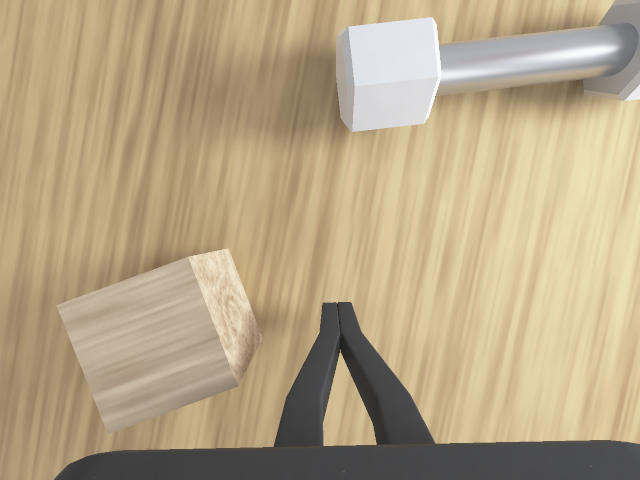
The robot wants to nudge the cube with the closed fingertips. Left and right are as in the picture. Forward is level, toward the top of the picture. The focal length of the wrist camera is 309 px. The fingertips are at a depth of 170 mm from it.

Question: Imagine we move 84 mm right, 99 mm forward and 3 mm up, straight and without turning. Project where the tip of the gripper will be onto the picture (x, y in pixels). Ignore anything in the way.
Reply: (494, 129)

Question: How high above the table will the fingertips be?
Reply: 20 mm

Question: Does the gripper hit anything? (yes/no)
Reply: no
